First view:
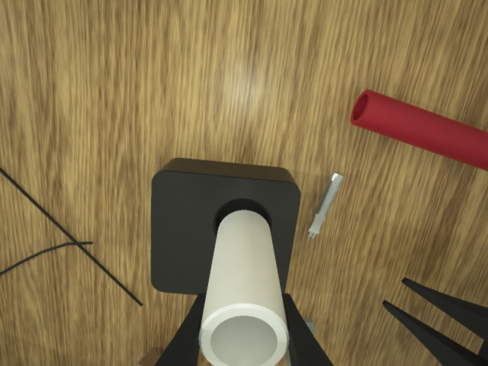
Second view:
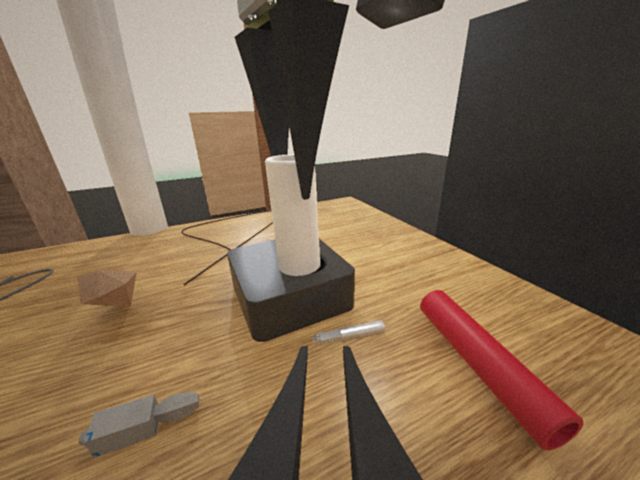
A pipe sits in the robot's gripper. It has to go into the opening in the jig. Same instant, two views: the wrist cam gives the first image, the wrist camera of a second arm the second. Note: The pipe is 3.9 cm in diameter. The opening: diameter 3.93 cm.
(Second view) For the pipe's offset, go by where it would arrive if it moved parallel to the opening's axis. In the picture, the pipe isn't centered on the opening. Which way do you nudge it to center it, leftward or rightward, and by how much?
Rightward, 5.5 mm

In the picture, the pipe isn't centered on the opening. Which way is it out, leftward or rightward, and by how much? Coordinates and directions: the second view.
Leftward, 5.5 mm

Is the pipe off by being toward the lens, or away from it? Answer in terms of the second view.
Toward the lens, 3.9 mm.

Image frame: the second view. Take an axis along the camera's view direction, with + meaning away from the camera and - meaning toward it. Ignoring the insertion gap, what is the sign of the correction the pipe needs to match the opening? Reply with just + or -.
+

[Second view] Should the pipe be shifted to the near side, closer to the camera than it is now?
No
